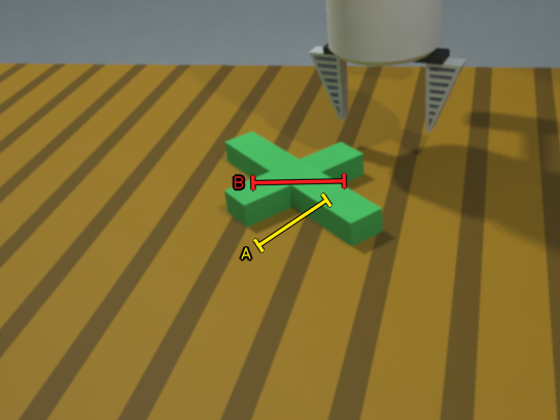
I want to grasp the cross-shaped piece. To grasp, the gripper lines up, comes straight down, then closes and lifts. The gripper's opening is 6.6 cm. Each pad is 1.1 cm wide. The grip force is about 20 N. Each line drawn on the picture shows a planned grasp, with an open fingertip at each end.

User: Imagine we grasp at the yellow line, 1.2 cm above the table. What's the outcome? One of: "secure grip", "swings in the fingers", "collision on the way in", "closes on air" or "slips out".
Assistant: collision on the way in
